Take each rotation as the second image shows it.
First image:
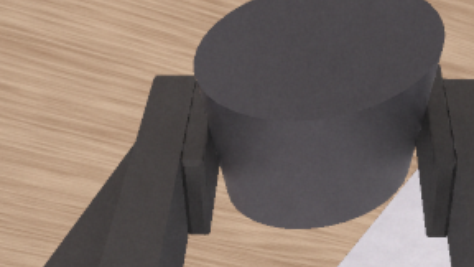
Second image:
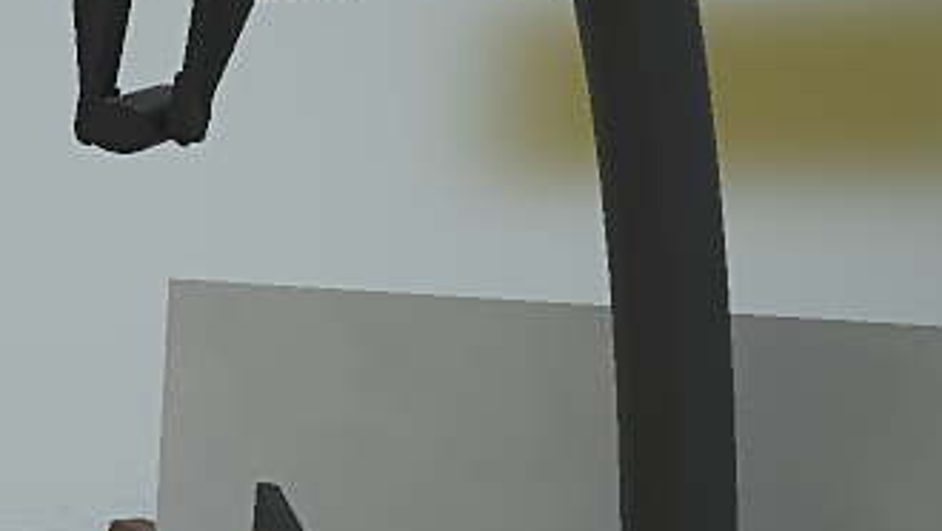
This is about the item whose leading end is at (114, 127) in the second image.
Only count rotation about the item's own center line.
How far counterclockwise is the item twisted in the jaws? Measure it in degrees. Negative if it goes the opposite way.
-13
